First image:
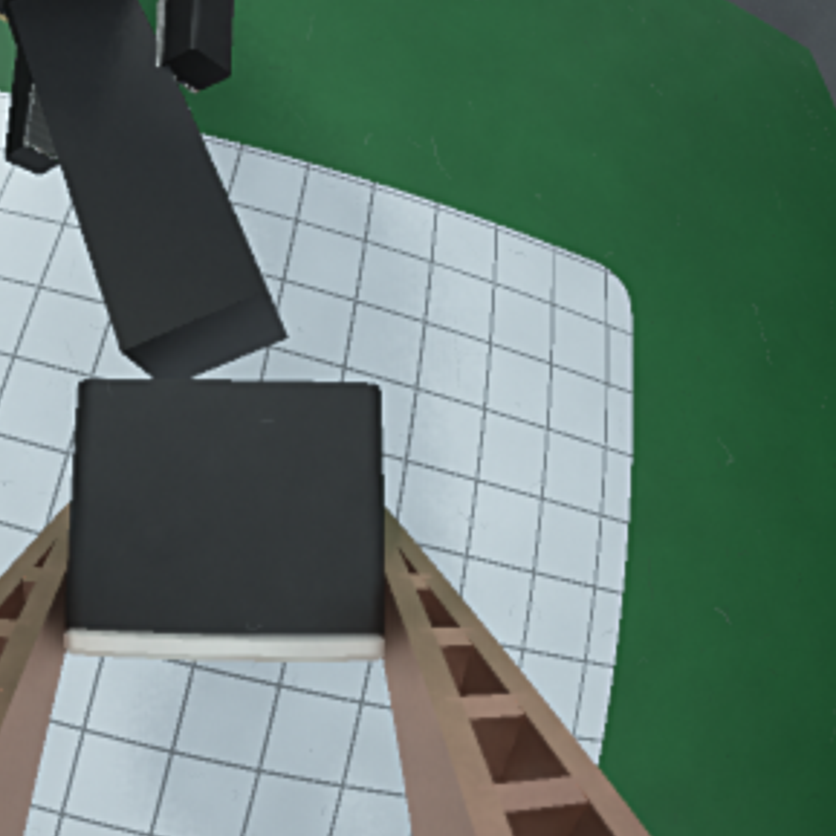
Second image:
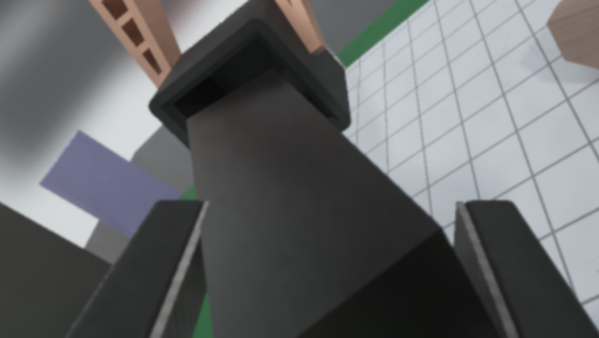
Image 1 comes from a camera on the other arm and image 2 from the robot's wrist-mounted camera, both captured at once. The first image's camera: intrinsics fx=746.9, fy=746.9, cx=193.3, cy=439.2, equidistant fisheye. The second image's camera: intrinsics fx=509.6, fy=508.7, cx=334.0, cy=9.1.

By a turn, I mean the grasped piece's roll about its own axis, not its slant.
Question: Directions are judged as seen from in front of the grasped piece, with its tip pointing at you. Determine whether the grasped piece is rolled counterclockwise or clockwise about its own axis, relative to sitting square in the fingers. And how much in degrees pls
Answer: clockwise, 29°

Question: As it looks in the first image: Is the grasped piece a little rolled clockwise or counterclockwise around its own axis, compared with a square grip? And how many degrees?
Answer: clockwise, 29°

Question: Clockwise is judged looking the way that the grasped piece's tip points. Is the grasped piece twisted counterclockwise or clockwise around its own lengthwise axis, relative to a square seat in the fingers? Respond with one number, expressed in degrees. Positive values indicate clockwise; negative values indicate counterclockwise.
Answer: -29
